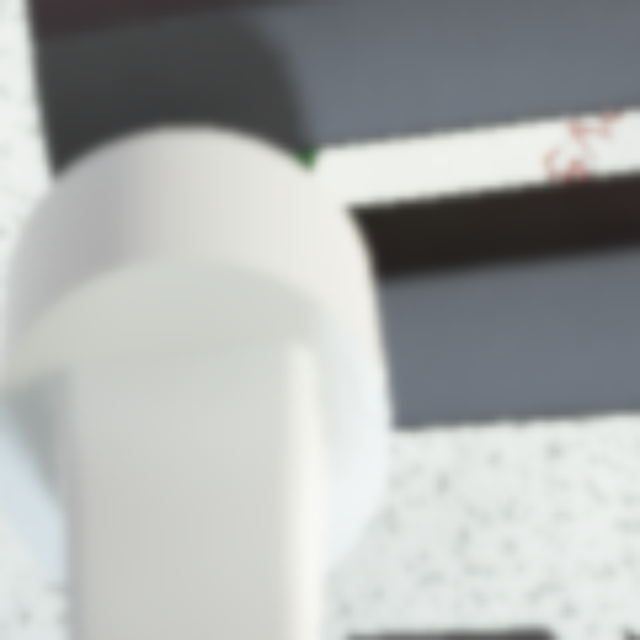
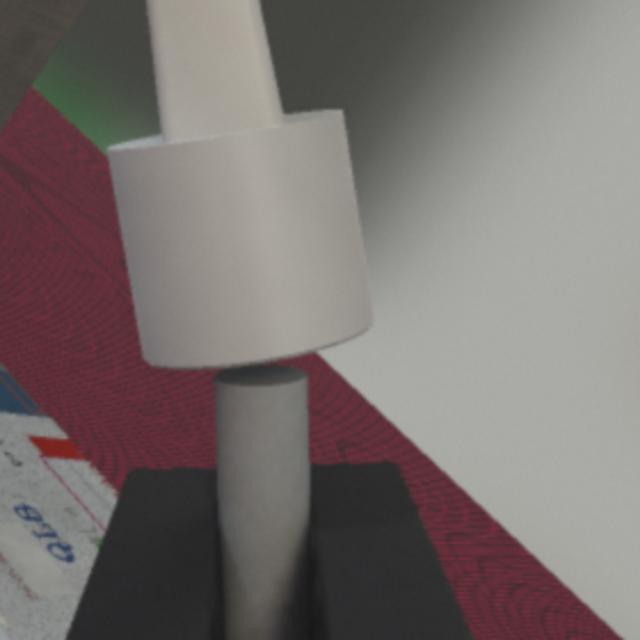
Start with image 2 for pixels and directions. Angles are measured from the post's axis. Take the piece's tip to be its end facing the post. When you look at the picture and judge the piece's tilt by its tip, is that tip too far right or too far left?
The tip is too far right.

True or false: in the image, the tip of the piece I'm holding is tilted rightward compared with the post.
True

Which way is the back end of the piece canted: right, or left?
It's canted left.

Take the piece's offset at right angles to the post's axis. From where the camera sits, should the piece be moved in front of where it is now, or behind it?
in front

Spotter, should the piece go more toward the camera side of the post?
Yes
